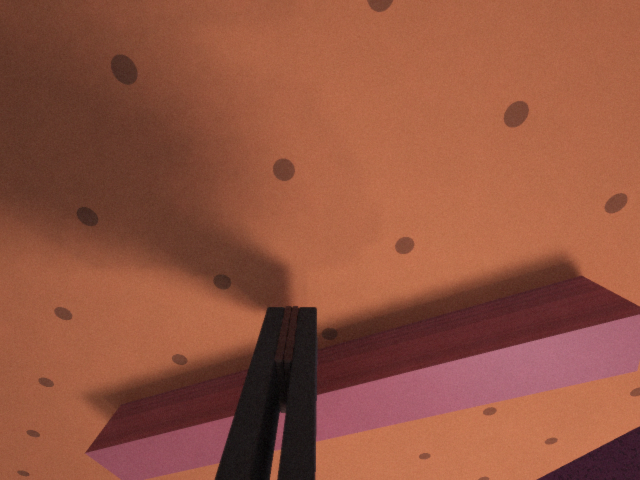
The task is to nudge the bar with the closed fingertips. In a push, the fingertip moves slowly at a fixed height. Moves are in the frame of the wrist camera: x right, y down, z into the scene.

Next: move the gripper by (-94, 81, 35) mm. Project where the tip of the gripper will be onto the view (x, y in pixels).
(117, 461)

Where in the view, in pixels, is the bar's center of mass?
(328, 391)

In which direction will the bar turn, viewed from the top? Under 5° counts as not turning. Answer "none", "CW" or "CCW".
CCW

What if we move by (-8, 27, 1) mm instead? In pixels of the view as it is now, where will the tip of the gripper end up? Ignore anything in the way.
(271, 403)
